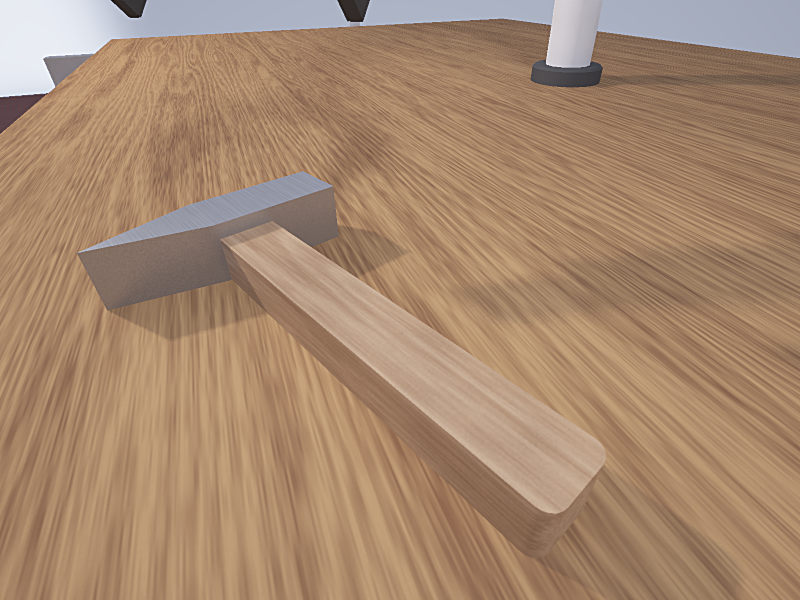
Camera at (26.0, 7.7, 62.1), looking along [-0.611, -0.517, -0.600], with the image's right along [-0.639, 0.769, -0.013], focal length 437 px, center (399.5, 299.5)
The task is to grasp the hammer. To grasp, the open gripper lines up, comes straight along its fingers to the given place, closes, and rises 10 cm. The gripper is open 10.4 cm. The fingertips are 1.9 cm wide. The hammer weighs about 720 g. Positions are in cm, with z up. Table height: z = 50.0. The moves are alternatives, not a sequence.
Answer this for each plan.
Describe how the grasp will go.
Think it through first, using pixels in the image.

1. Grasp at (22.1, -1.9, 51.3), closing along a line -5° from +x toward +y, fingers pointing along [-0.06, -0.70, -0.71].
Open fingertips: (60, 520) and (370, 324)
Their height above the table: 1.3 cm
Way in: a finger hits the hammer at (425, 324).
Answer: A finger hits the hammer on the way in.

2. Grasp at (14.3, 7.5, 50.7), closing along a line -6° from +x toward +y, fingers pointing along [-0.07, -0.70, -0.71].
Open fingertips: (545, 527) and (686, 334)
Their height above the table: 0.7 cm
Way in: a finger hits the hammer at (565, 506).
Answer: A finger hits the hammer on the way in.
